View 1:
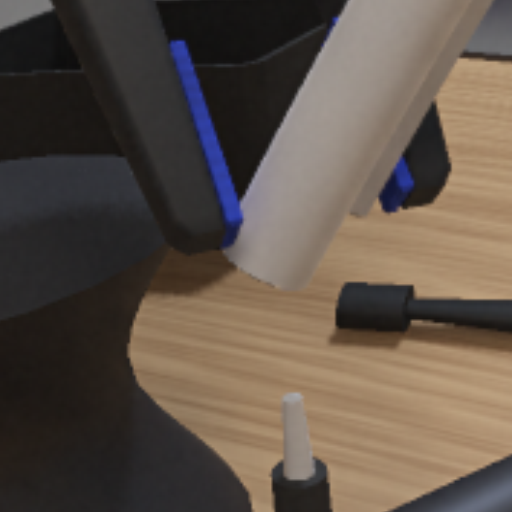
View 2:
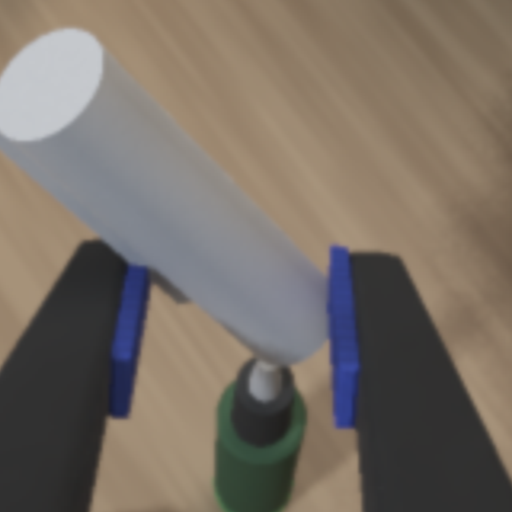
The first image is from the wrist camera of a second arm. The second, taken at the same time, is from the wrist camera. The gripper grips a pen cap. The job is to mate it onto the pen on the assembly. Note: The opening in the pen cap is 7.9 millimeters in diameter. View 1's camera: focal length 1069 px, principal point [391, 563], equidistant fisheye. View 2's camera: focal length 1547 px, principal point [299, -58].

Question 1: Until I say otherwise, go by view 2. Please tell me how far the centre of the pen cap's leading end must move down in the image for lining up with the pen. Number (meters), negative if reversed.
0.000
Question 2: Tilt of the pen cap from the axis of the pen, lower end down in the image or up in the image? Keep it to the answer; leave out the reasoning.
Down
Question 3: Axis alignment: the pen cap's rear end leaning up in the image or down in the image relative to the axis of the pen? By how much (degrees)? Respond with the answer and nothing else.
10° up
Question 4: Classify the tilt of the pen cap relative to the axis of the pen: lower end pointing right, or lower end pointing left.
Right
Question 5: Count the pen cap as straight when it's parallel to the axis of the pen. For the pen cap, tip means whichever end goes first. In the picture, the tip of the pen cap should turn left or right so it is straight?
left
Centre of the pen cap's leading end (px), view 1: [263, 265]
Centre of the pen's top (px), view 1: [292, 397]
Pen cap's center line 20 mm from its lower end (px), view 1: [355, 96]
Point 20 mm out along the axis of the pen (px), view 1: [277, 228]
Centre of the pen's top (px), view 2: [268, 360]
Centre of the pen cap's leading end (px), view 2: [292, 317]
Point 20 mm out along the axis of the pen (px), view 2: [275, 303]
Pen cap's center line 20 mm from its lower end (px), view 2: [190, 220]
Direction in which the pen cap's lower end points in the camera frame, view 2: [0.44, 0.59, 0.68]
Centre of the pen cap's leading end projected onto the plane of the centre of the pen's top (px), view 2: [285, 362]
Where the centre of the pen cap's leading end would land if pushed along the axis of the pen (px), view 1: [276, 401]
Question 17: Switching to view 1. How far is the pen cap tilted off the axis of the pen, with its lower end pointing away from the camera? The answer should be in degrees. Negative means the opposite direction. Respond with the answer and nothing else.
0
